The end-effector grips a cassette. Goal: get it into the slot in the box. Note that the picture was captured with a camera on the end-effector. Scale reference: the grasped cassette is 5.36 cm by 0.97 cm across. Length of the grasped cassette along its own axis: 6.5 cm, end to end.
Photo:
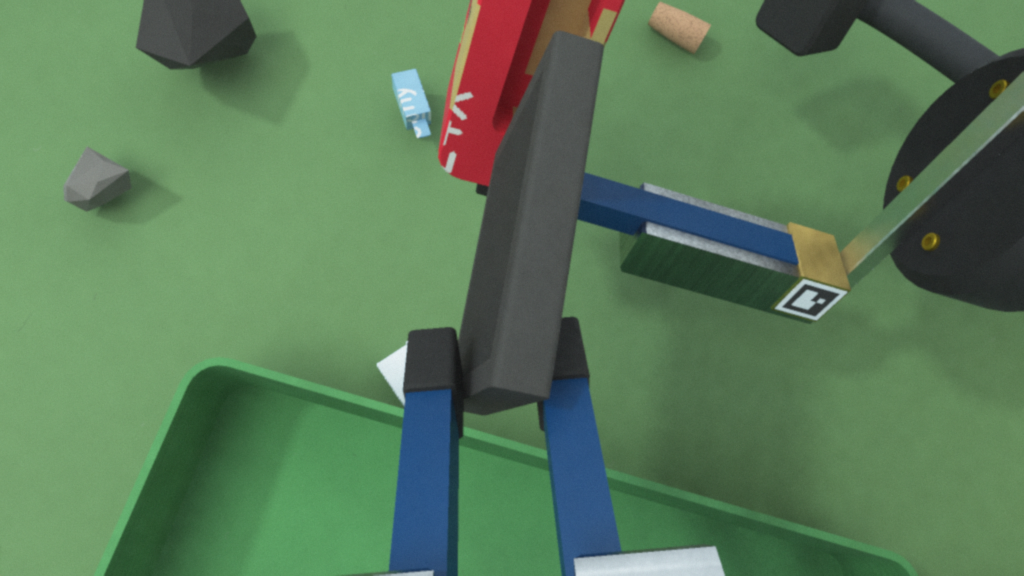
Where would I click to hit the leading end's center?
(540, 109)
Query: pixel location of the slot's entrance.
(556, 35)
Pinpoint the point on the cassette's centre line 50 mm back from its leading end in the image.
(500, 330)
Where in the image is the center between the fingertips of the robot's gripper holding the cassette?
(496, 351)
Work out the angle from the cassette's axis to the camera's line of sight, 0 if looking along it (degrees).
59°
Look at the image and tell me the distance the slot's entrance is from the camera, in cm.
15.5 cm
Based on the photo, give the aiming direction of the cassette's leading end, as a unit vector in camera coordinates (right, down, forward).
[0.17, -0.95, 0.27]
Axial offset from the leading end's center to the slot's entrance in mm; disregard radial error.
14 mm
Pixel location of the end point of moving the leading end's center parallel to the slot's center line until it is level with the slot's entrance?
(540, 74)
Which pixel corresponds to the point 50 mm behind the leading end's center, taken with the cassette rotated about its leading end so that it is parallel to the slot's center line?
(541, 285)
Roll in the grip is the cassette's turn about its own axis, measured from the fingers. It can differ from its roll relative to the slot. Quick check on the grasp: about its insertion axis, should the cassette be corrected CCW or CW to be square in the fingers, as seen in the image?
CCW
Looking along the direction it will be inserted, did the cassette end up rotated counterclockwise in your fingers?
No
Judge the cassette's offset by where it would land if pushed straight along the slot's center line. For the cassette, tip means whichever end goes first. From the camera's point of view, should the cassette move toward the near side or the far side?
Toward the near side.
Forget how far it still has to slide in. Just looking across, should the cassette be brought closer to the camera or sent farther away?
closer
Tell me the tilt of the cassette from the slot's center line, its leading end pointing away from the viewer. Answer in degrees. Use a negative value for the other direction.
-23
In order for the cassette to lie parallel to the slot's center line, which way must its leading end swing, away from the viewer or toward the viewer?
Away
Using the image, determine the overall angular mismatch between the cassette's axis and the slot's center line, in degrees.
25°
